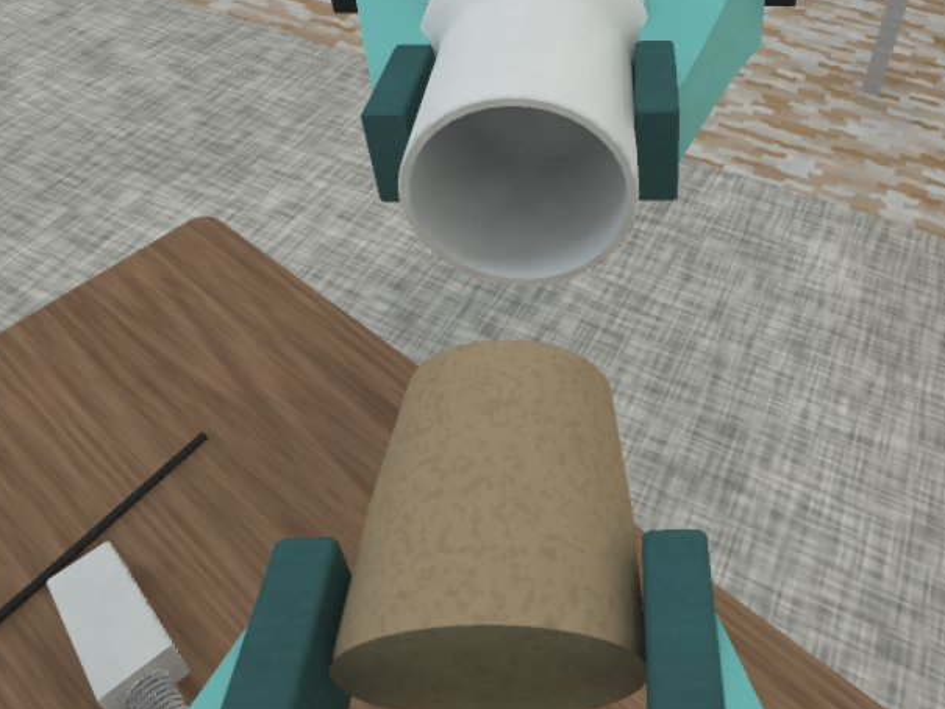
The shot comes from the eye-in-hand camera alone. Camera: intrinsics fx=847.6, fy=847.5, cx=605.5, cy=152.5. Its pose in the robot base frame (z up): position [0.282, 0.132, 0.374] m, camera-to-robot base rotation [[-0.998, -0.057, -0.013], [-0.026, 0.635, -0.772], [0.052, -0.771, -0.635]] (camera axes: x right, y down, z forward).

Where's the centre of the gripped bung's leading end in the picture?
(510, 397)
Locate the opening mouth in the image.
(519, 198)
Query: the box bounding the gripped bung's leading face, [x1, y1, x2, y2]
[408, 339, 610, 446]
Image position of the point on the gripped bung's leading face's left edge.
(408, 391)
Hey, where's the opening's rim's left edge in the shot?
(409, 186)
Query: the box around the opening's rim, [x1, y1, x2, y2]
[409, 106, 627, 278]
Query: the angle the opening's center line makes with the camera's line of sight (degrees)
38.2
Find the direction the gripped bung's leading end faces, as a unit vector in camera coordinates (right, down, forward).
[-0.02, -0.69, 0.72]
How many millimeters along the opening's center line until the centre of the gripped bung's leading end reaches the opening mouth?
25.7 mm
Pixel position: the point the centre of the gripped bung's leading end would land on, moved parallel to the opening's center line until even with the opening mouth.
(524, 270)
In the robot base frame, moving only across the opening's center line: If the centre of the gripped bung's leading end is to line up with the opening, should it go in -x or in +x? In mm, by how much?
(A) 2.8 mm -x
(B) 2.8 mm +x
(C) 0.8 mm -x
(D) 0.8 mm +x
D
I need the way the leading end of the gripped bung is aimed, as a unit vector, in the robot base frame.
[0.05, -1.00, 0.07]
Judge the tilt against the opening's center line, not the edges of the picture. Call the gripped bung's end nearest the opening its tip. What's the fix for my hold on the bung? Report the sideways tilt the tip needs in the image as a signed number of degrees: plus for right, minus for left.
2.3°
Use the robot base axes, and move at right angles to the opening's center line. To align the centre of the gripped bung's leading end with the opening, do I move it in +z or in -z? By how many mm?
14.9 mm +z
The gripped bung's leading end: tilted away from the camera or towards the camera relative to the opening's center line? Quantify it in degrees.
8.5° towards
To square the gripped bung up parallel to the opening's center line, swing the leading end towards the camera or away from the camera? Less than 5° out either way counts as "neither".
away
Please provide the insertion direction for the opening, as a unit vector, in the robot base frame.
[0.03, -1.00, -0.08]
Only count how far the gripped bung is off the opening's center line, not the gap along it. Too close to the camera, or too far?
Too far.
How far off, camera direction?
14.8 mm too far from the camera.
